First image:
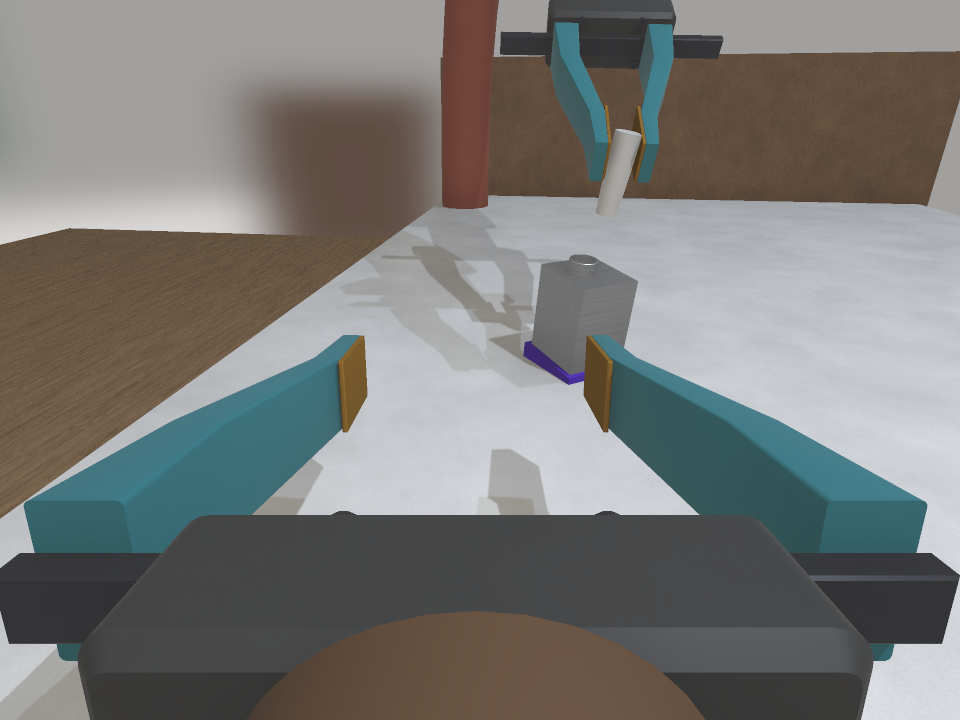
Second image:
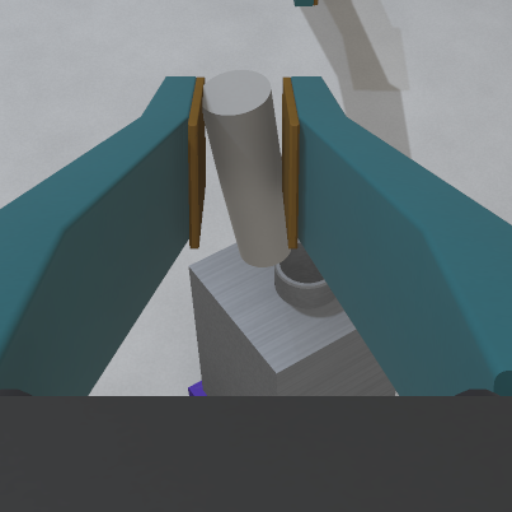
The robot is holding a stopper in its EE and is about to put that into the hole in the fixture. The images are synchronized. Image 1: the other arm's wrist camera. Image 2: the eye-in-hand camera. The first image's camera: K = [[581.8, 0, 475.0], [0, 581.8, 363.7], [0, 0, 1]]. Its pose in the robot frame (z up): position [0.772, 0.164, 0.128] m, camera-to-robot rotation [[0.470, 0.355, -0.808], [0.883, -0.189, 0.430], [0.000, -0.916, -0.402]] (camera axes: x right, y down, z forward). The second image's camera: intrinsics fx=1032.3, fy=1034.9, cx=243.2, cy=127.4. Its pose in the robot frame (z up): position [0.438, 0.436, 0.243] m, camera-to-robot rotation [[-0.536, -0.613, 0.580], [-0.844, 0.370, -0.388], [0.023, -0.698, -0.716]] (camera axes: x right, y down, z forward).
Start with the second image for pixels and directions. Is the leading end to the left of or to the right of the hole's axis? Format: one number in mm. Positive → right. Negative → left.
-9
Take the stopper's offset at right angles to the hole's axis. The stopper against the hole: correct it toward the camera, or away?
away
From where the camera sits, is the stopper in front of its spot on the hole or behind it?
in front
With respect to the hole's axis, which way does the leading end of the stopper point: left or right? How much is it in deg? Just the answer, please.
6° right
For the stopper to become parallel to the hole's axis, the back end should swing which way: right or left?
Right
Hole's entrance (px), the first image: (584, 259)
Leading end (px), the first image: (605, 214)
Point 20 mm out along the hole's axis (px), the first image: (590, 219)
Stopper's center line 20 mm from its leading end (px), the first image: (617, 173)
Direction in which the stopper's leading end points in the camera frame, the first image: [-0.16, 0.85, 0.50]
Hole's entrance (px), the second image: (307, 262)
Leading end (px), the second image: (265, 247)
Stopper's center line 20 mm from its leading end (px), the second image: (250, 173)
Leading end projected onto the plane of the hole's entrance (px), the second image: (268, 312)
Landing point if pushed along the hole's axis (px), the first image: (599, 251)
